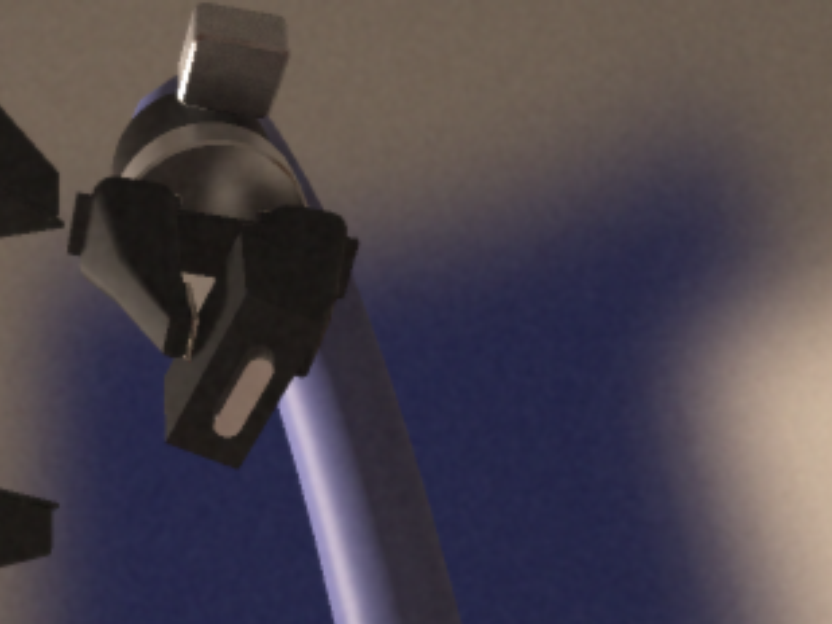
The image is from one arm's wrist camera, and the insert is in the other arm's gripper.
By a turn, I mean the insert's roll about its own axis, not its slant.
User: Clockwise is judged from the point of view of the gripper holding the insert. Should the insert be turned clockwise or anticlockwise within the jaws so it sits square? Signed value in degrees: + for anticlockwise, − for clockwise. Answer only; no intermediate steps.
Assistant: -12

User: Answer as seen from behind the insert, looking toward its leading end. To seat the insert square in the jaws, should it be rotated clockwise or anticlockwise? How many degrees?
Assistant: clockwise, 12°
